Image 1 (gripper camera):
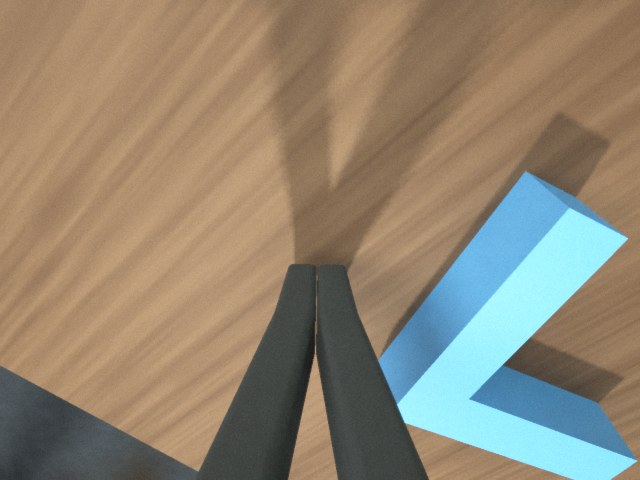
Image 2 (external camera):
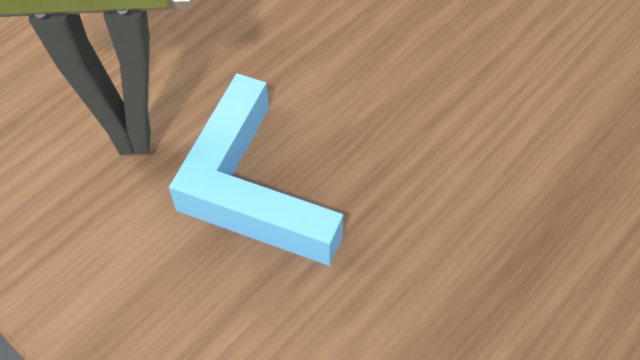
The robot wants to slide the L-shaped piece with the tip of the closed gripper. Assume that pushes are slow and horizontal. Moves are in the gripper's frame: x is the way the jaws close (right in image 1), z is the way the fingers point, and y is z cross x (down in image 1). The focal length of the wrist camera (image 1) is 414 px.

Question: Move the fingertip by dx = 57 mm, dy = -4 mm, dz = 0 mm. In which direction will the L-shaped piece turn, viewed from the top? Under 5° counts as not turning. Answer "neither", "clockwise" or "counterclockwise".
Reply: clockwise

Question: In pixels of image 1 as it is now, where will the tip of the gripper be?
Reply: [519, 280]

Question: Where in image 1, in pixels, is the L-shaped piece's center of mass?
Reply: [500, 365]

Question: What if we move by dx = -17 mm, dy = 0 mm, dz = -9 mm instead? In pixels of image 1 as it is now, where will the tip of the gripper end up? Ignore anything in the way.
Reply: [253, 308]

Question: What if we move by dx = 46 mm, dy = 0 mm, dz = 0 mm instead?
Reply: [478, 291]

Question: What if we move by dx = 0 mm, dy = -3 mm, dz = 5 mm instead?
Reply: [316, 269]

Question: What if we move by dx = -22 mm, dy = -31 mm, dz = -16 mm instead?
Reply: [217, 215]

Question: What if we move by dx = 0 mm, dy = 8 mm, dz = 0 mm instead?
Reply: [316, 310]
